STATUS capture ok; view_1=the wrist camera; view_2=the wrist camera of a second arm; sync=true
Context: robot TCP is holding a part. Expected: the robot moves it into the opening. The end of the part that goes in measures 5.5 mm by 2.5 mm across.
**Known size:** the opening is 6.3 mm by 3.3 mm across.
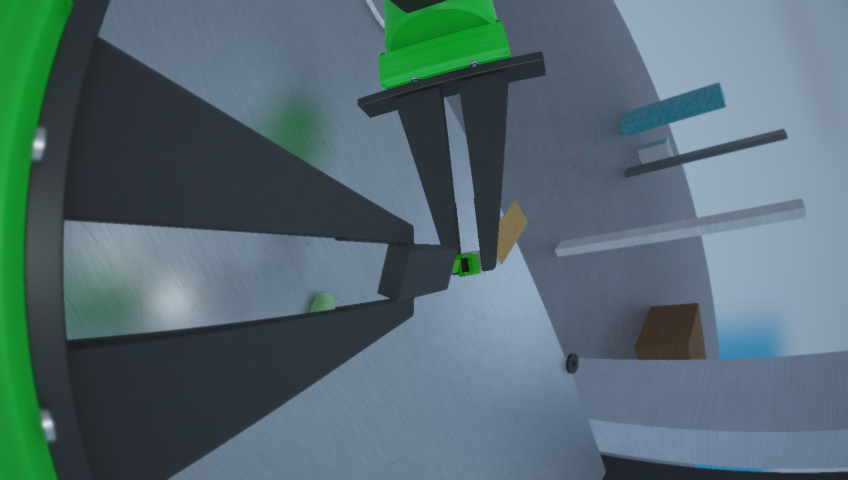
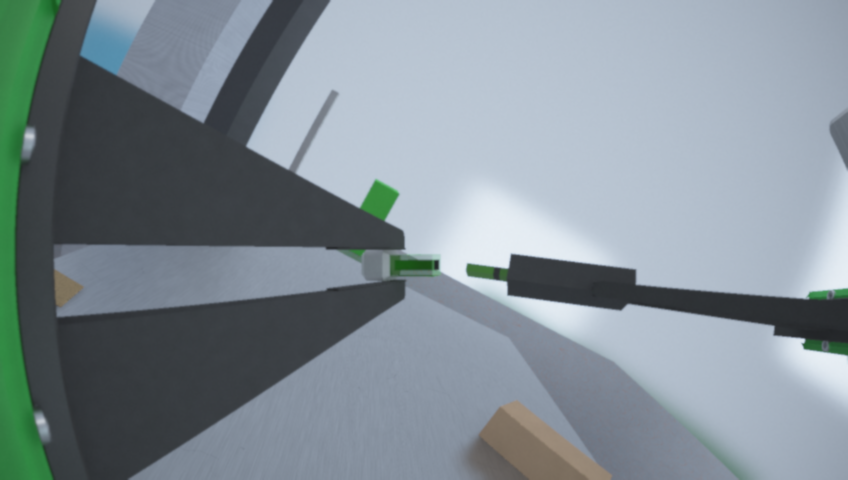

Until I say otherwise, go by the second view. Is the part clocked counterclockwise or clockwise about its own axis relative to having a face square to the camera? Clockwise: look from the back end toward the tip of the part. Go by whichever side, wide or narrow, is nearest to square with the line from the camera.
Clockwise
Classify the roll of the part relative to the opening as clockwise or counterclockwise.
Clockwise
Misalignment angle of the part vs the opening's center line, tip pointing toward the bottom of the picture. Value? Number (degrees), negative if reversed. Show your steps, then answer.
Tip at (466, 269)
30 mm back along its center line: (564, 282)
If it were straight, that would be at (565, 268)
The difference has a component of 14.1 px toward the bottom of the picture
At about 3.37 px/mm, that's 14.1 / 3.37 = 4.2 mm
Its back end leans asin(4.2 / 30) = 8° that way, so its tip points toward the top of the picture
=> -8
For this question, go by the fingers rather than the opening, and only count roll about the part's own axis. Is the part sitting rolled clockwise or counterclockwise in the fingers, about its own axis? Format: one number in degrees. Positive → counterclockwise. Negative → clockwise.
-16
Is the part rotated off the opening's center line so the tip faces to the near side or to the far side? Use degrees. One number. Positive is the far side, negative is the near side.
-1
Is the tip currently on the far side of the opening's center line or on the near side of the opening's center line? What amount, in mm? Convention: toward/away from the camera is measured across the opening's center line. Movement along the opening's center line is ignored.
Near side, 0.1 mm
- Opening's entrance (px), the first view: (464, 264)
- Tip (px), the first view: (456, 265)
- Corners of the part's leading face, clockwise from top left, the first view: (455, 258), (460, 259), (457, 272), (451, 270)
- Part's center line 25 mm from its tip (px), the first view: (429, 268)
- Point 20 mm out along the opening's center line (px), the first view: (453, 265)
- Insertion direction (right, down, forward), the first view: [0.34, 0.04, 0.94]
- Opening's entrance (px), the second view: (436, 264)
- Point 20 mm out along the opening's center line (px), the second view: (500, 264)
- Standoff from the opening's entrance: 9.6 mm
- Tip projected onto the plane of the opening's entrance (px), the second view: (436, 269)
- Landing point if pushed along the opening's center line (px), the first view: (461, 265)
